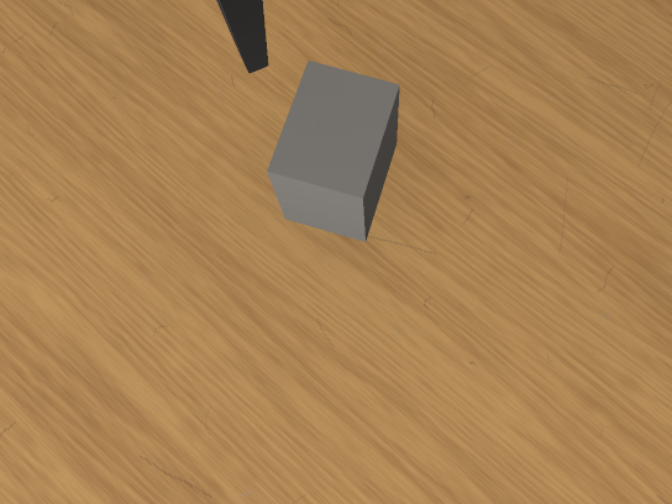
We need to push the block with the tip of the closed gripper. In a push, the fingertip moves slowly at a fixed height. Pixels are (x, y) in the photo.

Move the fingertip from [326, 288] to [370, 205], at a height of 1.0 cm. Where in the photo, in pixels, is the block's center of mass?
[338, 156]

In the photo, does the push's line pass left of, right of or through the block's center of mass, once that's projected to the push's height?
Right of it

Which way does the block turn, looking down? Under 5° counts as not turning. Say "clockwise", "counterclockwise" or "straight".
counterclockwise
